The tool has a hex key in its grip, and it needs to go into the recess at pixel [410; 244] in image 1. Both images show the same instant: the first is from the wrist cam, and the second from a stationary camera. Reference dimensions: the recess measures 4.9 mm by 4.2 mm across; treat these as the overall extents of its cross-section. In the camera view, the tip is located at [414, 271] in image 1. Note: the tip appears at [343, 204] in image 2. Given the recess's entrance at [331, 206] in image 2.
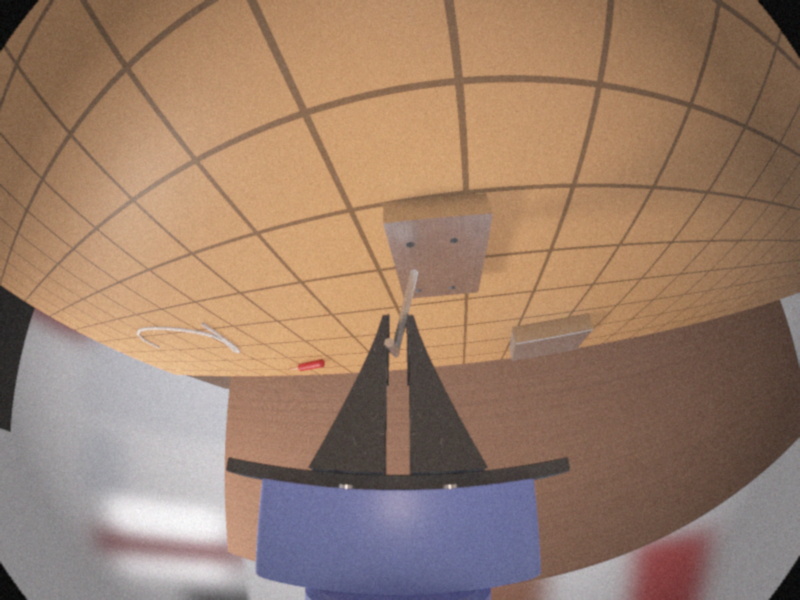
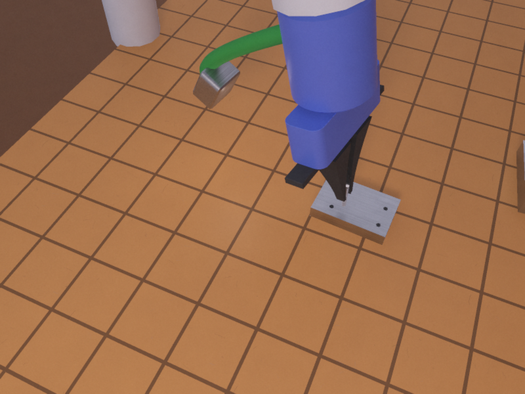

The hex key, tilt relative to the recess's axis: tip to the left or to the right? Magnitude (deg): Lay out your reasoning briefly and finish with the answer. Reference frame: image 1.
Tip at [414, 271]
30 mm back along its center line: [401, 325]
If it were straight, that would be at [418, 325]
The difference has a component of 16.7 px to the left
At about 2.13 px/mm, that's 16.7 / 2.13 = 7.8 mm
Its tail end leans asin(7.8 / 30) = 15° that way, so its tip points to the right
So: 15° right

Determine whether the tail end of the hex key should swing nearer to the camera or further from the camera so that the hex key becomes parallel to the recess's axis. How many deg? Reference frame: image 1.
2° nearer

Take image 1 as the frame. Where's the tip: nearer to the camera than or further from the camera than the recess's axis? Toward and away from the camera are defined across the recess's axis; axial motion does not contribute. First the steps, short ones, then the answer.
Image 1: tip at [414, 271], recess at [410, 244]
Image 2: tip at [343, 204], recess at [331, 206]
Let g be the gap along the axis, d the offset away from image 1's camera, and s the offset to the right in image 1
s ≈ 1.1 mm
In image 1 it looks 13.7 mm out along the axis: 0.79 g + 0.61 d = 13.7
In image 2 it looks 10.9 mm across the axis (right is positive): 0.96 d + 0.28 s = 10.9
Solving: g = 8.8 mm, d = 11.0 mm
So: Further

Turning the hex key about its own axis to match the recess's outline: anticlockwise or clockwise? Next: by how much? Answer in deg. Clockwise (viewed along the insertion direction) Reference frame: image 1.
Hard to tell from this view: somewhere between 13° clockwise and 32° anticlockwise. I'd look again from closer, or from another side.
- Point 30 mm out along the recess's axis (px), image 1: [413, 298]
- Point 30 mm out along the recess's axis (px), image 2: [335, 187]
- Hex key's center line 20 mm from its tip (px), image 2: [345, 196]
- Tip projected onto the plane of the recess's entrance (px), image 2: [342, 210]
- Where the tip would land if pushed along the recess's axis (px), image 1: [413, 257]
